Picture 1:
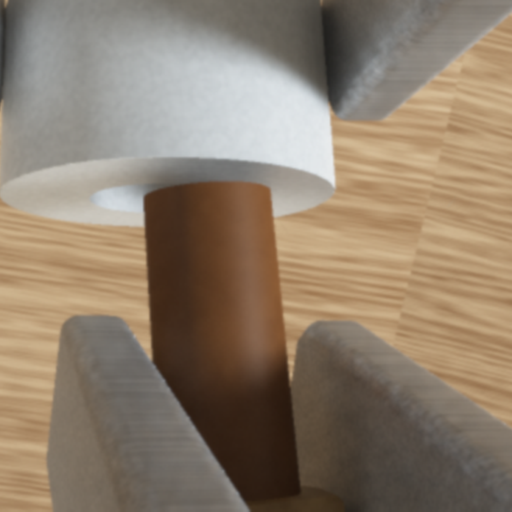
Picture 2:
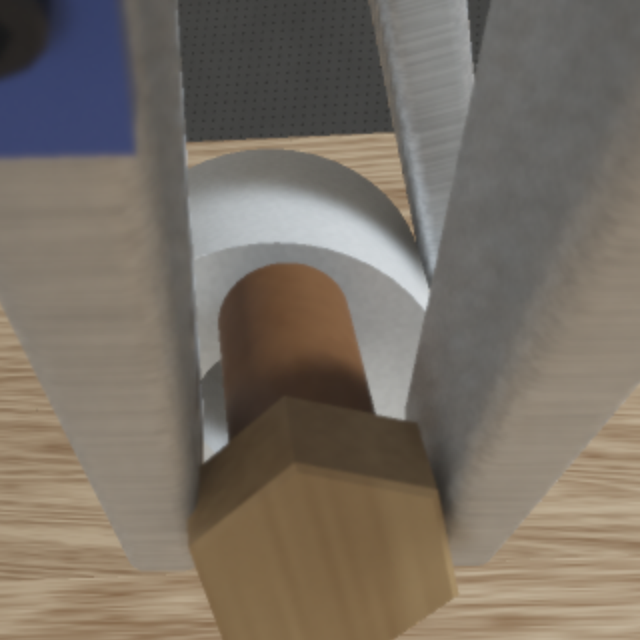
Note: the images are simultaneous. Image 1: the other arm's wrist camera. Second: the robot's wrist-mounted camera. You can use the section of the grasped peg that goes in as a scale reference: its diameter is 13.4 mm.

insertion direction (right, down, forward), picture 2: [0.01, -0.60, 0.80]
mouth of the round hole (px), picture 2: (270, 409)
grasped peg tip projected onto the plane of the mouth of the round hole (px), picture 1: (205, 176)
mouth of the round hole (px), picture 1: (161, 199)

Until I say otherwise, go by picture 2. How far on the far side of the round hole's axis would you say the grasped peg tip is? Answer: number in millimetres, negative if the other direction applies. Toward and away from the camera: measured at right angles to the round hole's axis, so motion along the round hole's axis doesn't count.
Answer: -12.1

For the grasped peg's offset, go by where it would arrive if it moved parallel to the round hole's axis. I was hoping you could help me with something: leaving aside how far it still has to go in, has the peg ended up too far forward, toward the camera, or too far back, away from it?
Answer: forward
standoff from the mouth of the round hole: 1.9 mm
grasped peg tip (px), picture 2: (283, 321)
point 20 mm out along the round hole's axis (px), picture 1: (165, 379)
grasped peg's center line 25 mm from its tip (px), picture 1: (226, 451)
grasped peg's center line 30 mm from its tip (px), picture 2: (315, 506)
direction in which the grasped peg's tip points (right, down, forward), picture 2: [-0.03, -0.60, 0.80]
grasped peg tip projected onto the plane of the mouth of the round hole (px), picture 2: (282, 311)

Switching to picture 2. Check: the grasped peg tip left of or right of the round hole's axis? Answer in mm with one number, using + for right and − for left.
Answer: 2.0

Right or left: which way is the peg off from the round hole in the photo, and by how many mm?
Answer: Right, 2.0 mm
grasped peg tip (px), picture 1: (206, 195)

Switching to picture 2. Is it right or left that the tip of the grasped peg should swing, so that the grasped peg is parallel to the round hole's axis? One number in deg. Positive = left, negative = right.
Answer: -2.6

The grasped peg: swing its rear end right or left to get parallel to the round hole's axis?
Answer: left

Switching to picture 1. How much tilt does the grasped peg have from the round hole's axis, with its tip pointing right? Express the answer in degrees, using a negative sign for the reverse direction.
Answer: -2.6

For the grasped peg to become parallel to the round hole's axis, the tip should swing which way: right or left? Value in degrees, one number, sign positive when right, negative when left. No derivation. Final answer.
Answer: 2.6
